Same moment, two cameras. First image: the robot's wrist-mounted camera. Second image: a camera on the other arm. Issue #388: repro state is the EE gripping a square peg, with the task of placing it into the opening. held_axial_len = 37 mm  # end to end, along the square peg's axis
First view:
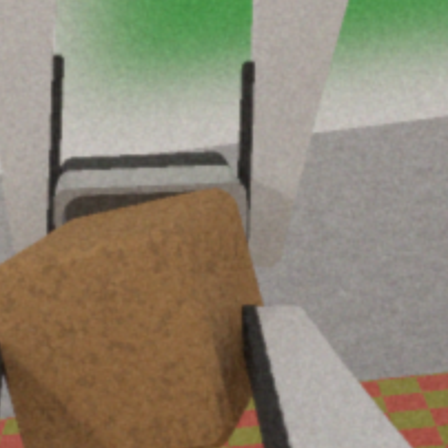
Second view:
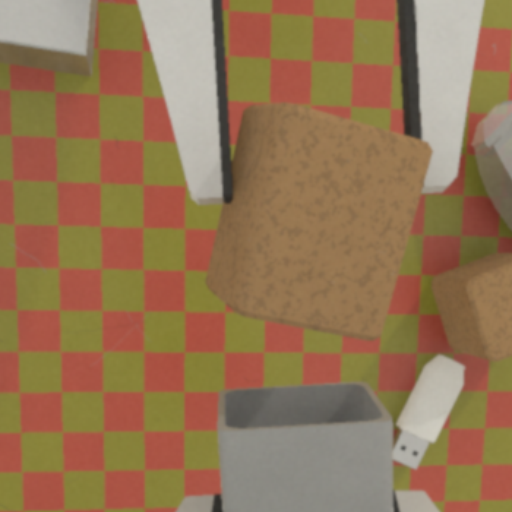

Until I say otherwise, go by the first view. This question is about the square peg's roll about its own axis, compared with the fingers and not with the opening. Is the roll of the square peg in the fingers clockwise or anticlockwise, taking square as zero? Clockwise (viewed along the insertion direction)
anticlockwise
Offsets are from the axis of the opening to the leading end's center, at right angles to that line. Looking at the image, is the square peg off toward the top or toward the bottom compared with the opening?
It's off toward the top of the image.
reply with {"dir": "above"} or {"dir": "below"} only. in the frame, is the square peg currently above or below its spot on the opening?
{"dir": "above"}
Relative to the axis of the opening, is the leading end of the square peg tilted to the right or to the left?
right
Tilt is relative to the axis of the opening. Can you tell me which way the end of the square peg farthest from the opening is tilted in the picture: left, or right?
Left
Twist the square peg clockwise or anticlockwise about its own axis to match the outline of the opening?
clockwise
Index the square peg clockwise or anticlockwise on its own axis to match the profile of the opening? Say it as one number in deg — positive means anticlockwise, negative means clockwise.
-13
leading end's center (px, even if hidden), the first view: (166, 292)
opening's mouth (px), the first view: (152, 278)
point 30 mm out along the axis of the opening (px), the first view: (160, 326)
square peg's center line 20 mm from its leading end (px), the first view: (134, 325)
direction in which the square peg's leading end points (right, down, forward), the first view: [0.30, -0.15, 0.94]
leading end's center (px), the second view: (288, 313)
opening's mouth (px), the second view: (298, 404)
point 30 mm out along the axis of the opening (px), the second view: (293, 257)
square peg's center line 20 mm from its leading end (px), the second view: (313, 213)
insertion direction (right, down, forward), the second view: [0.05, 0.96, 0.26]
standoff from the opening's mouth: 19.3 mm
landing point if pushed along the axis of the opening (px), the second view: (291, 407)
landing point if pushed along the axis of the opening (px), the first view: (161, 264)
